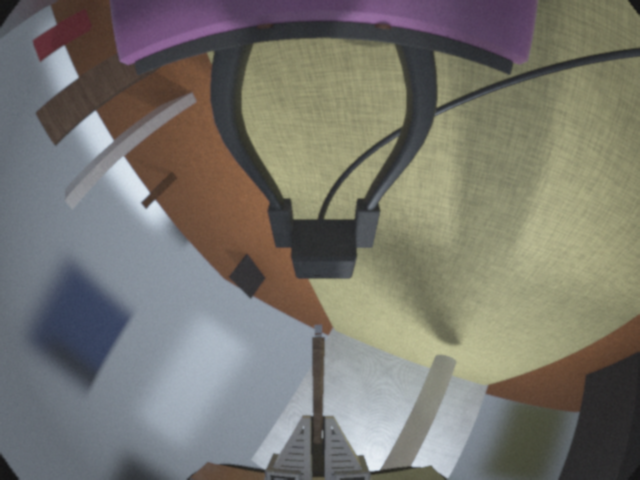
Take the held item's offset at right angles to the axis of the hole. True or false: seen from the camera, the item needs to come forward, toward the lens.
True
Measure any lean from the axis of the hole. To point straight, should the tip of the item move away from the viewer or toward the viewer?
away
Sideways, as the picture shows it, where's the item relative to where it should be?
Too far right
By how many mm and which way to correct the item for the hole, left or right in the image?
0.9 mm left
